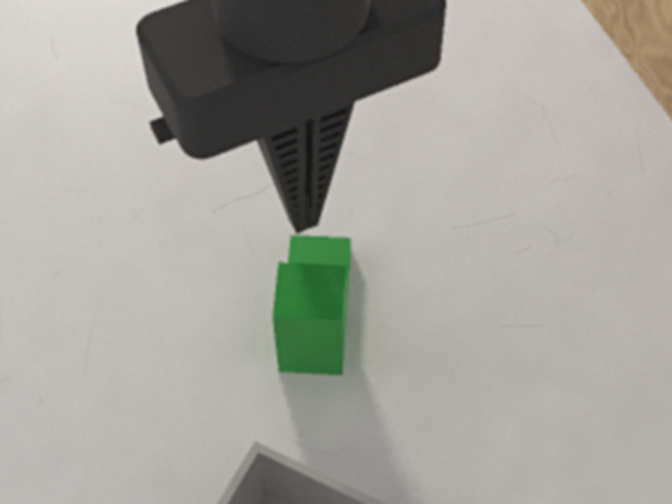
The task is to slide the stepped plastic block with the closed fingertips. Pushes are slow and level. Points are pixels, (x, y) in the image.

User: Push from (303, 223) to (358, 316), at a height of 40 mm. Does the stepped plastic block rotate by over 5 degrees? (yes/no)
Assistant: yes
